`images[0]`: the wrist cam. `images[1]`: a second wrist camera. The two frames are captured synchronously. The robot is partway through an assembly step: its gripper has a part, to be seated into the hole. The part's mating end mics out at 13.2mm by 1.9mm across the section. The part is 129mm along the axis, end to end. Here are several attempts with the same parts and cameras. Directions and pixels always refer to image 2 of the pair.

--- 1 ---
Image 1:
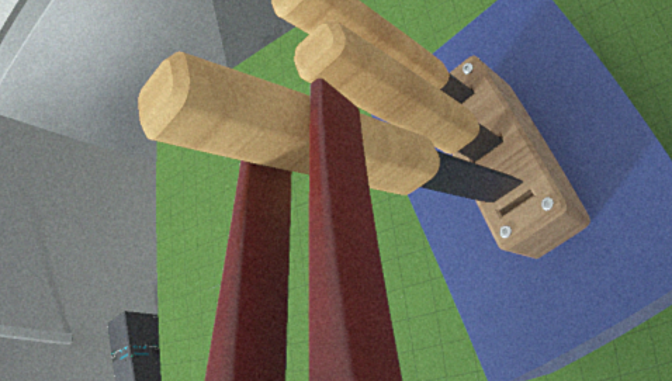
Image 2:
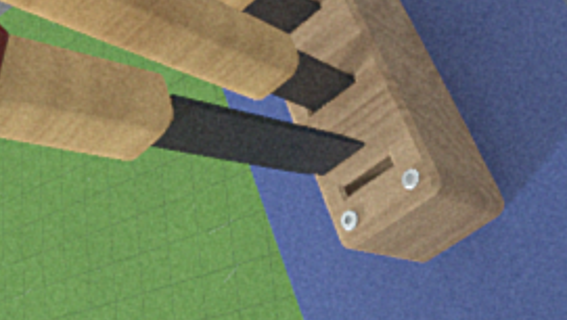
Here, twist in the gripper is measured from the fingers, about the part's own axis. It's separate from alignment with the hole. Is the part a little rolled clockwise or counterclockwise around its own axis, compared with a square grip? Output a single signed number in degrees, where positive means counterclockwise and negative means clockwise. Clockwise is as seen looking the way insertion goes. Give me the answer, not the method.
4
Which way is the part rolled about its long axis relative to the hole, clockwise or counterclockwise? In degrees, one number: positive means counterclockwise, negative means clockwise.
-3
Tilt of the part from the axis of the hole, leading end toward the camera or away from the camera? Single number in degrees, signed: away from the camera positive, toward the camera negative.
-3
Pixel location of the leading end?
(343, 159)

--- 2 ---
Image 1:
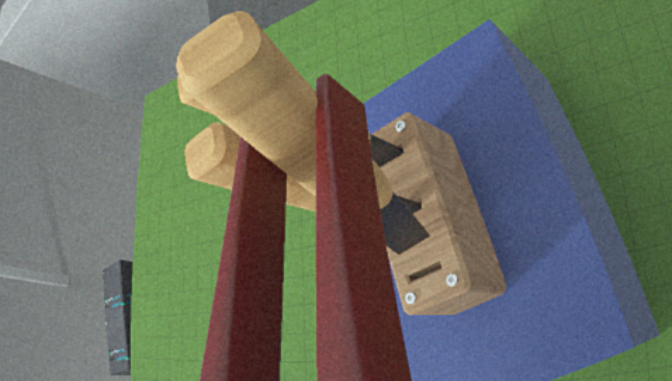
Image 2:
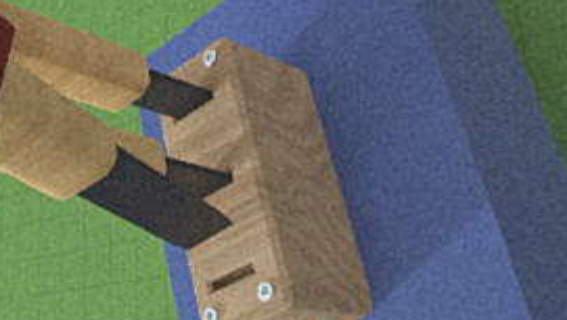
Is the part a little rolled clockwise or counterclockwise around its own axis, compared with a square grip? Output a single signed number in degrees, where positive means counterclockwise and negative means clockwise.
11
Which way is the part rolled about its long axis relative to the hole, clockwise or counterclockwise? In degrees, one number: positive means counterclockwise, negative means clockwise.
11
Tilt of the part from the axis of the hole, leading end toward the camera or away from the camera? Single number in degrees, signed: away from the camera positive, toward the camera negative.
16
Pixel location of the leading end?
(210, 235)

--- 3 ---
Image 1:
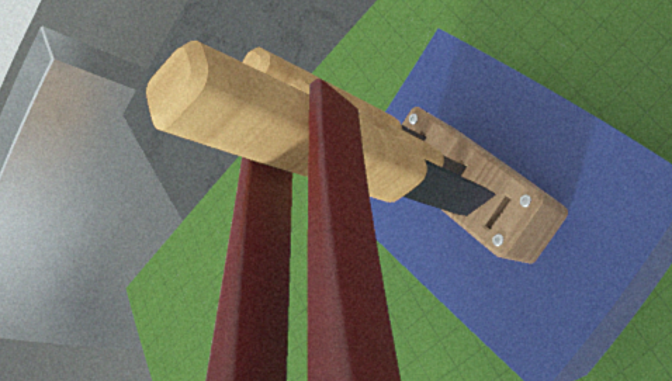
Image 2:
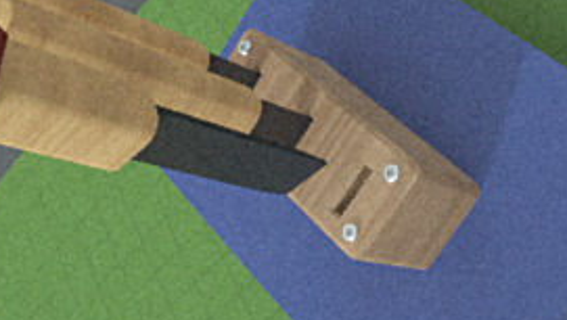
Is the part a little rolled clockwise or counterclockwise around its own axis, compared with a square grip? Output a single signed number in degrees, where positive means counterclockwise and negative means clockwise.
9
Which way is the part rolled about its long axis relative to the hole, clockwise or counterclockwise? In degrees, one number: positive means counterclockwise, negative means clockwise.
-21
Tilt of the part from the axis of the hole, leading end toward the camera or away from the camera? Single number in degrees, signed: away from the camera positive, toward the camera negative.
2
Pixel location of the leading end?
(306, 178)

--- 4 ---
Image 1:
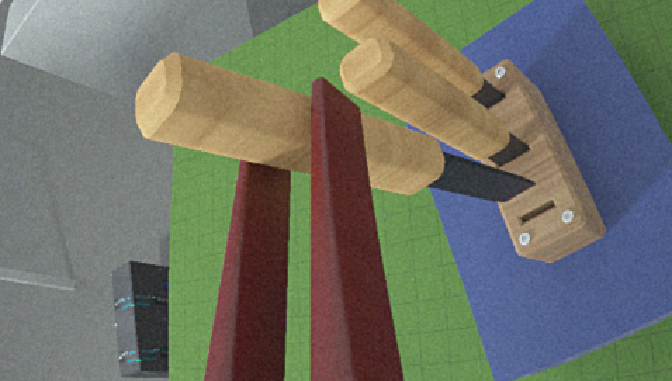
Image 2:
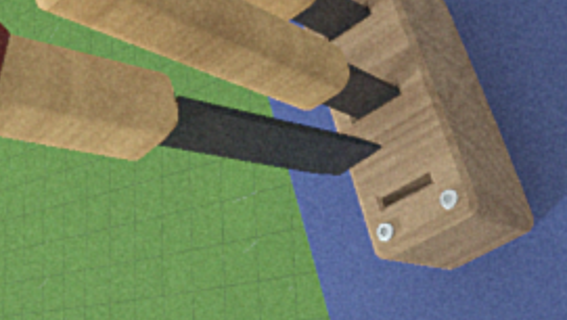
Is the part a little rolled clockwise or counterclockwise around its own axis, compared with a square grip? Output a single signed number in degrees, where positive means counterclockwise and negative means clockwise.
0
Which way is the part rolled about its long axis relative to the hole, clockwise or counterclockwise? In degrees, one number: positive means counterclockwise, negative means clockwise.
-1
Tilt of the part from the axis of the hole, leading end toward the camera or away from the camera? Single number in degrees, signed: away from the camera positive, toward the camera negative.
-6
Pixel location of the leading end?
(359, 160)

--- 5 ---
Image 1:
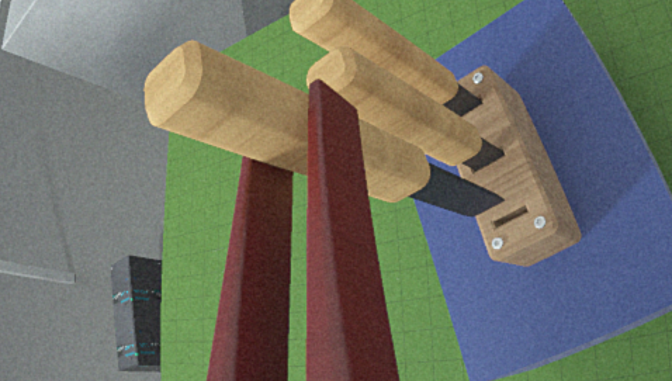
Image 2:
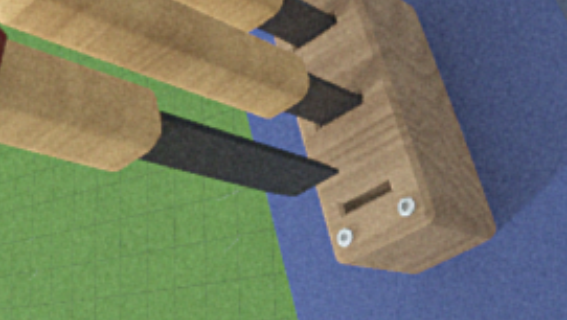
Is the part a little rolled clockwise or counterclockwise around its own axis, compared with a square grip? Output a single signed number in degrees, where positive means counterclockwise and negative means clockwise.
0
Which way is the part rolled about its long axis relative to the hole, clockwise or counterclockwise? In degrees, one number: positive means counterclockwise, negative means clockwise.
0
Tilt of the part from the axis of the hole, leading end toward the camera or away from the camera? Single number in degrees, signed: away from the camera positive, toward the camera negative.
0
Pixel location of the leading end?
(316, 183)
